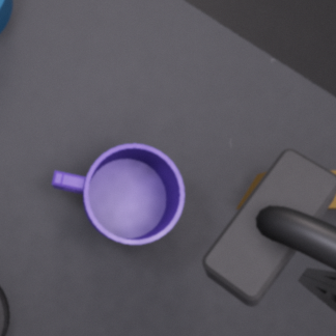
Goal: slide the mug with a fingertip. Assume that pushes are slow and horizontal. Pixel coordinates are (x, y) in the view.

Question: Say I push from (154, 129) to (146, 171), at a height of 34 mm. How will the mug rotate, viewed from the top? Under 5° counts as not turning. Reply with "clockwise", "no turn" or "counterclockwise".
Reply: clockwise
